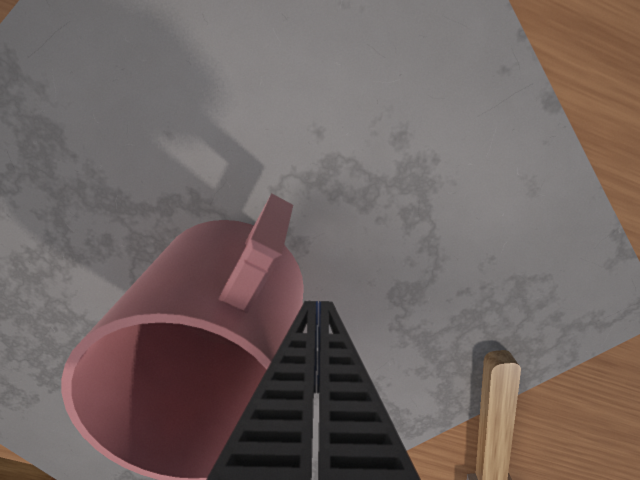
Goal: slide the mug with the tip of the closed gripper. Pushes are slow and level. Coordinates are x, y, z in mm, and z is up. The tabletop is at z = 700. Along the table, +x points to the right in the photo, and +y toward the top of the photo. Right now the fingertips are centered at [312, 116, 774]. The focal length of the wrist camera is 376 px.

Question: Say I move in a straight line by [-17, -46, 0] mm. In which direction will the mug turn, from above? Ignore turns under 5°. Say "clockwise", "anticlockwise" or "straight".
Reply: clockwise
